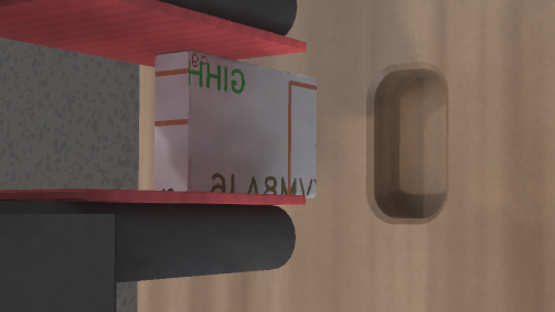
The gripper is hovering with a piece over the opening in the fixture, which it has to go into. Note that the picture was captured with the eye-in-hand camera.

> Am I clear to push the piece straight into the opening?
Yes. It's lined up and straight, so push it straight in.

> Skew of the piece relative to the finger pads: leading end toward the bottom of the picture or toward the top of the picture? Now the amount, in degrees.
0 degrees

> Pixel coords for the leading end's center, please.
(300, 138)

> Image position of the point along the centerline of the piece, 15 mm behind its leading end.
(216, 128)

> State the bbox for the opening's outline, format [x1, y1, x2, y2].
[370, 67, 443, 218]

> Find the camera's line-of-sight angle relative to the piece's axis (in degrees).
40

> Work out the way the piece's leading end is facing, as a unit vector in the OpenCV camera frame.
[0.47, 0.02, 0.88]

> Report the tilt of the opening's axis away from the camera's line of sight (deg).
33

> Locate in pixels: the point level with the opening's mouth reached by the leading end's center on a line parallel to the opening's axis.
(400, 150)

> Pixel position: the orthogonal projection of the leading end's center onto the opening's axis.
(307, 129)
